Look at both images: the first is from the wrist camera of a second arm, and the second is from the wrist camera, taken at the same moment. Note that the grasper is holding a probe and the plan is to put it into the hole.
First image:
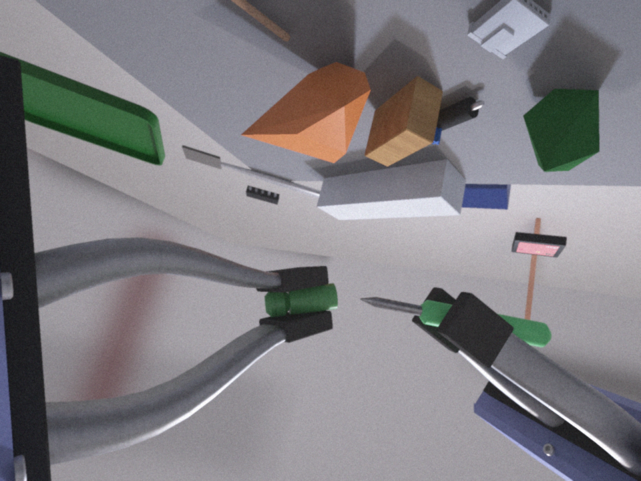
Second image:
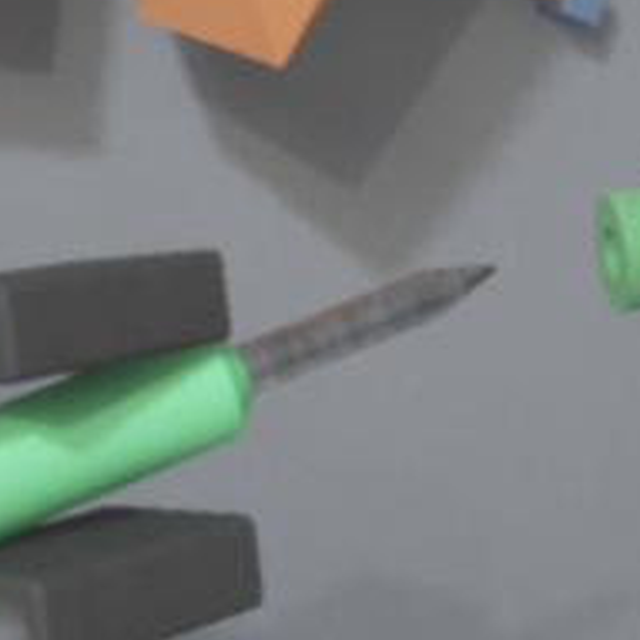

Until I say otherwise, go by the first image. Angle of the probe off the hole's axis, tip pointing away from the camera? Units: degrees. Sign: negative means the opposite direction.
11
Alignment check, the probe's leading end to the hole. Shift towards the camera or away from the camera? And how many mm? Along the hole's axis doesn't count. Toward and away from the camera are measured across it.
0.5 mm towards
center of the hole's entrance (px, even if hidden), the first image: [334, 295]
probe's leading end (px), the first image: [360, 298]
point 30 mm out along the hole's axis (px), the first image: [406, 287]
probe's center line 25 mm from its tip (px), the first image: [423, 311]
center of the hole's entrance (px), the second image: [611, 253]
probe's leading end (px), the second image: [494, 267]
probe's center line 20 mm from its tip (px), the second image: [280, 355]
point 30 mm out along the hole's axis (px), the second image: [254, 296]
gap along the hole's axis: 10.3 mm
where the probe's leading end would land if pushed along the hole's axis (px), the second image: [618, 252]
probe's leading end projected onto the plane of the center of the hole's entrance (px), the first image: [334, 302]
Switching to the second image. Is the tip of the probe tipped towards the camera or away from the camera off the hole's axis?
away
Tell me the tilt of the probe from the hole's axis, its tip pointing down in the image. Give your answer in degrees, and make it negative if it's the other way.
-14
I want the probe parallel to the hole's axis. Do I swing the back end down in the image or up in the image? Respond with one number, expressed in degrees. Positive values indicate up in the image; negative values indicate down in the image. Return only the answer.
14
